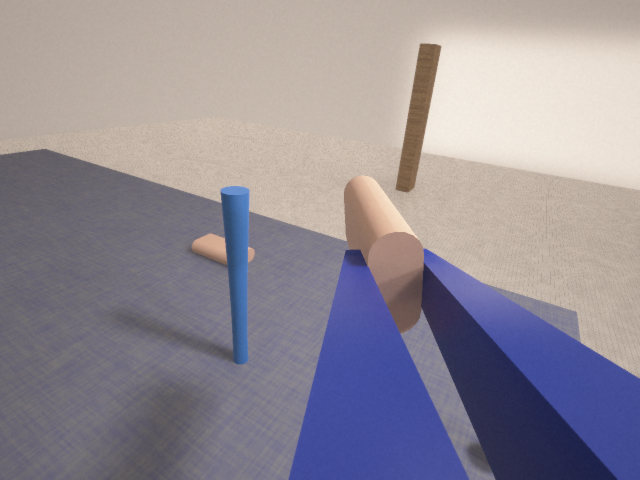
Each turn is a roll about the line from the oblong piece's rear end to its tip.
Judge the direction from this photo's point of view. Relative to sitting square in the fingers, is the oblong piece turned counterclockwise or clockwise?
Counterclockwise
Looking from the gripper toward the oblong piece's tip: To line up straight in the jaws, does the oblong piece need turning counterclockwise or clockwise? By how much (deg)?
Clockwise, 4°
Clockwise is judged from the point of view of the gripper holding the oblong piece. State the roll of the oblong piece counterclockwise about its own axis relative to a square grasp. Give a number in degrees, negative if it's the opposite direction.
4
